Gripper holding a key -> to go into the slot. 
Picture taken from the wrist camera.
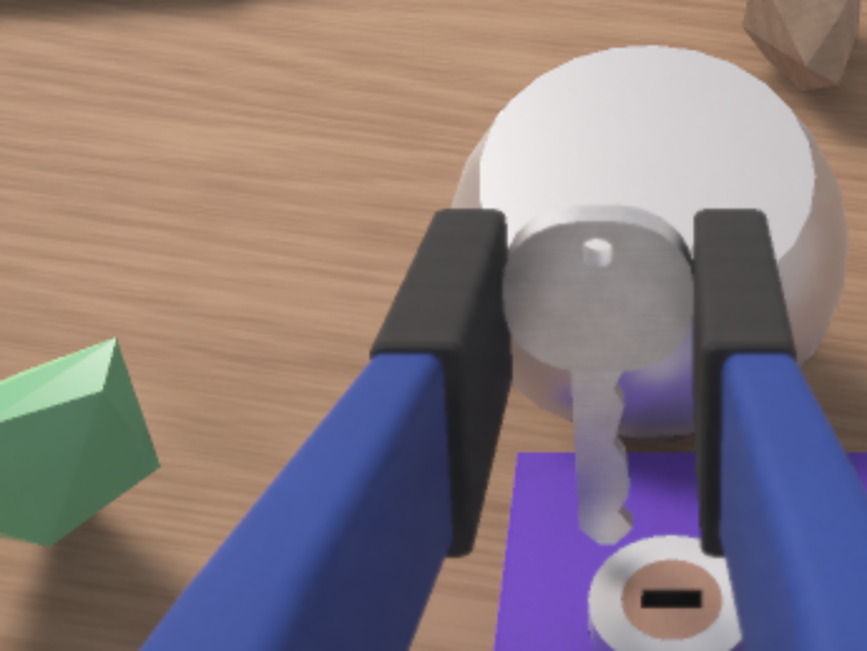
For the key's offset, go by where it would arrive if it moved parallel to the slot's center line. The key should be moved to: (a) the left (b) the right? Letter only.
b

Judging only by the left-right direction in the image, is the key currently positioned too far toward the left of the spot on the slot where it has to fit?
Yes

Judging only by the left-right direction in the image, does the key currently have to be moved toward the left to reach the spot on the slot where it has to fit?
No

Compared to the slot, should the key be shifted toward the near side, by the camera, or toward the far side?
Toward the near side, 7.8 mm.

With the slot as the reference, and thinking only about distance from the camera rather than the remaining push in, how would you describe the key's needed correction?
Closer to the camera
